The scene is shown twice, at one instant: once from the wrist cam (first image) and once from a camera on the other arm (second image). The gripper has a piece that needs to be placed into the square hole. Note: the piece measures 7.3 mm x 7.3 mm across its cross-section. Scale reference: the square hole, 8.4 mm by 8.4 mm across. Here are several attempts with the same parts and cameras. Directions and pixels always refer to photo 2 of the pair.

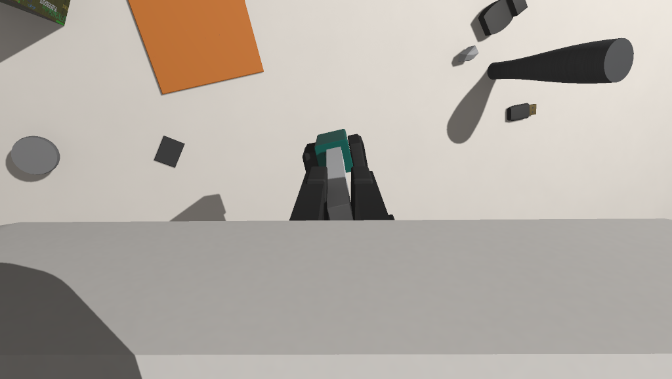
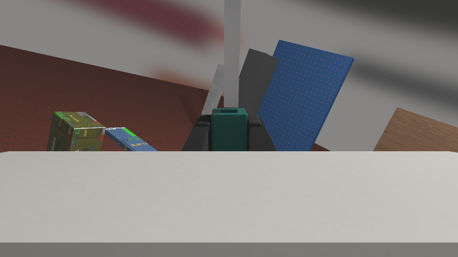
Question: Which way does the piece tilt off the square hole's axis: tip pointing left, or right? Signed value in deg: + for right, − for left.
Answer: -0.7
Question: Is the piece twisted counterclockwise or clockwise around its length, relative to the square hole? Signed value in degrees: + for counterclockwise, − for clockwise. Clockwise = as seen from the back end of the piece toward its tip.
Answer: -0.6
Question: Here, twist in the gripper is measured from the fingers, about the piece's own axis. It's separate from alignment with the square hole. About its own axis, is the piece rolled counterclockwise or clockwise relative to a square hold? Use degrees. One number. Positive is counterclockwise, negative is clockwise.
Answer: 12.0
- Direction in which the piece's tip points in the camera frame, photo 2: [-0.01, 0.95, 0.31]

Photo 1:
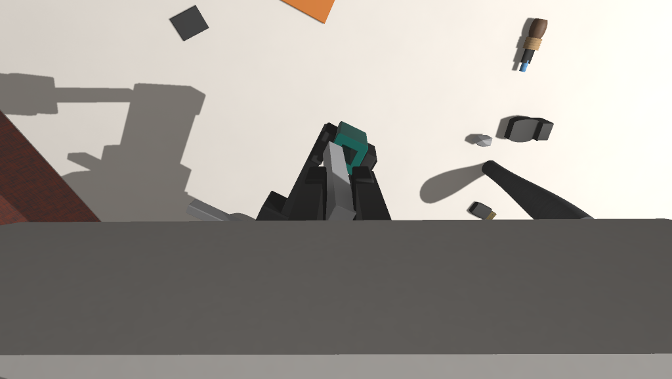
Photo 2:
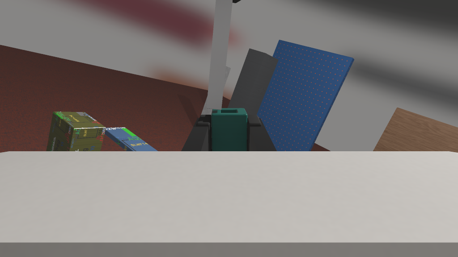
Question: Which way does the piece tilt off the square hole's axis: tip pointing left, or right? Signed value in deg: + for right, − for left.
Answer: -6.3
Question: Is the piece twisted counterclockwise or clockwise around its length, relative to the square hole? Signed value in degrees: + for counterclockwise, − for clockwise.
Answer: -0.7
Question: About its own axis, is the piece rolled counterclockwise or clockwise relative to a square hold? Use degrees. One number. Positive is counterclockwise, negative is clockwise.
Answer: -26.6
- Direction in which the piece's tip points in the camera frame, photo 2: [-0.11, 0.96, 0.26]

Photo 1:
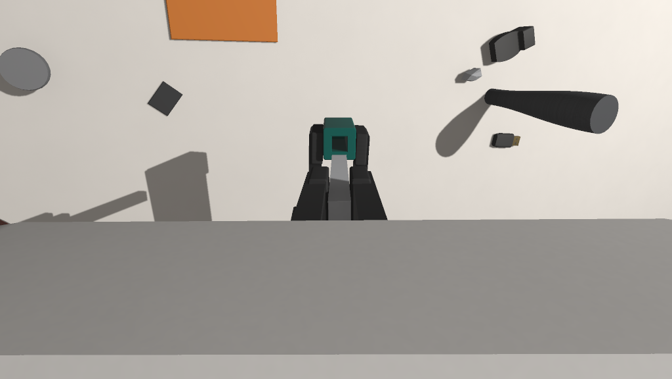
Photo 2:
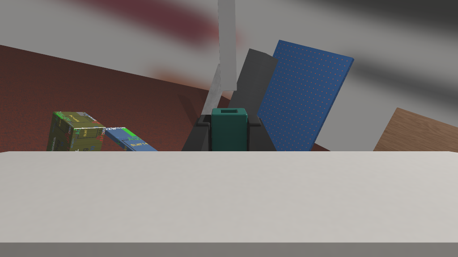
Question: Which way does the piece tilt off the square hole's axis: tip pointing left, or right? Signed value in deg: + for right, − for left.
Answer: 1.5
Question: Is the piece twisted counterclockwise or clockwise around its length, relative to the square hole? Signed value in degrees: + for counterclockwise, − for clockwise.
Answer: 0.7
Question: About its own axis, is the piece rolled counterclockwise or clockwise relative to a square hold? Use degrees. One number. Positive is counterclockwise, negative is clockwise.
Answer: 0.0
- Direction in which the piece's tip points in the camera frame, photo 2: [0.03, 0.98, 0.20]

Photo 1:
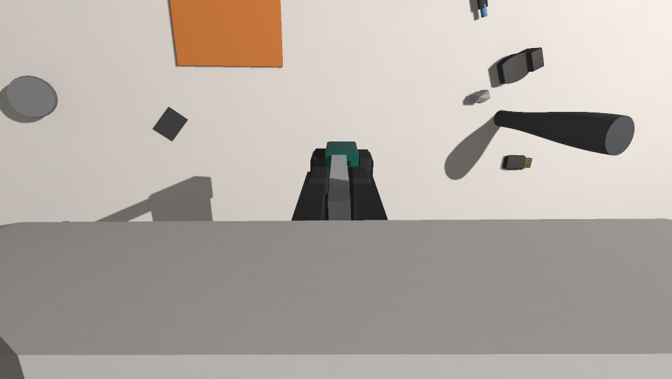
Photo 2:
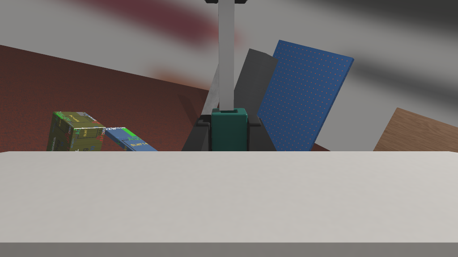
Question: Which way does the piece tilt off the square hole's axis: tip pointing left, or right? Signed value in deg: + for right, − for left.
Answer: -0.2
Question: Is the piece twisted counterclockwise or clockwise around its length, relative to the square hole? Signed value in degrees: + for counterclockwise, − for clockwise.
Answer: 1.5
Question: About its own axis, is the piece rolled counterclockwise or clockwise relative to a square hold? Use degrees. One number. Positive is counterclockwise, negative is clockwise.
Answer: 1.5
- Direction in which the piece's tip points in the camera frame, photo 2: [0.00, 0.97, 0.26]

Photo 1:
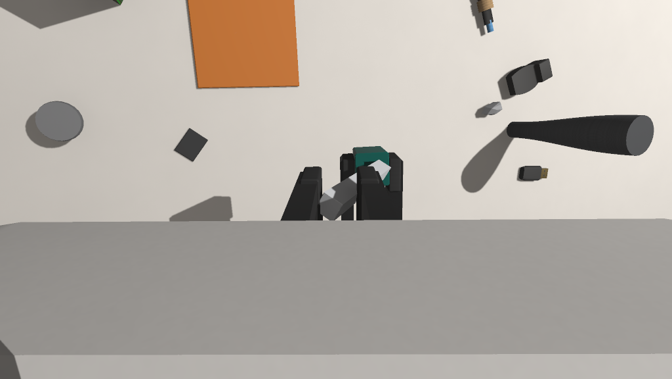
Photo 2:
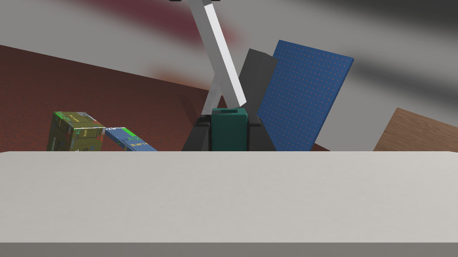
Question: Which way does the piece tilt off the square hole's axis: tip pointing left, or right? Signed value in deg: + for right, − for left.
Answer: 20.0
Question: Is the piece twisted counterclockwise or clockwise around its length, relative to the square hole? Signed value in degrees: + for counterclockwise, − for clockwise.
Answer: -33.0
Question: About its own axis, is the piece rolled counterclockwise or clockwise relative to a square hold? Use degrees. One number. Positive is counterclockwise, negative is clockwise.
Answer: -30.1
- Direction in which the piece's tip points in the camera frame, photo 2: [0.34, 0.90, 0.26]
